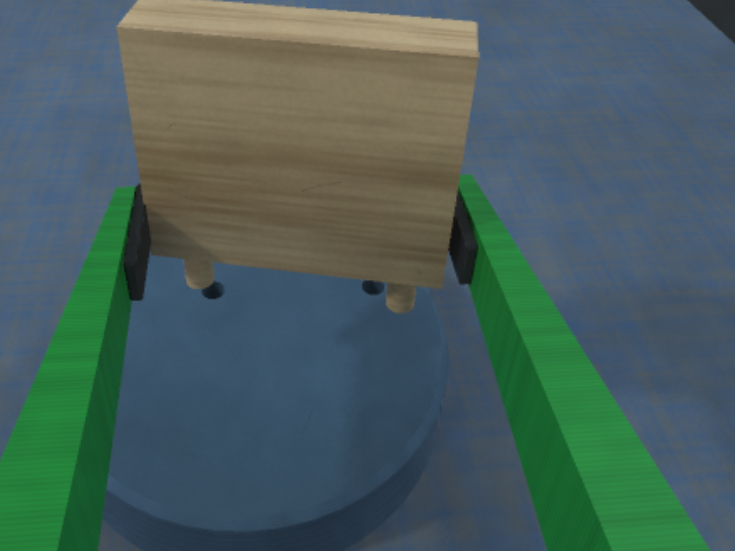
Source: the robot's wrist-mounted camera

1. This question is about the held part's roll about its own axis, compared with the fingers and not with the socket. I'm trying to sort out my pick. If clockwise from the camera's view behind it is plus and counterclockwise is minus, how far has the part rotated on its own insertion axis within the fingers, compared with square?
13°
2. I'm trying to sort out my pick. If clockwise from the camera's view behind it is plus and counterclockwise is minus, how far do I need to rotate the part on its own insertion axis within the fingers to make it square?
-13°
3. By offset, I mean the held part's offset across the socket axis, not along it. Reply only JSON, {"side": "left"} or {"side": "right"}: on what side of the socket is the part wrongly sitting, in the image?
{"side": "right"}
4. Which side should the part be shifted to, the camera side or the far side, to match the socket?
The far side, 28.5 mm.
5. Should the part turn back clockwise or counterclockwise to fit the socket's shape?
counterclockwise
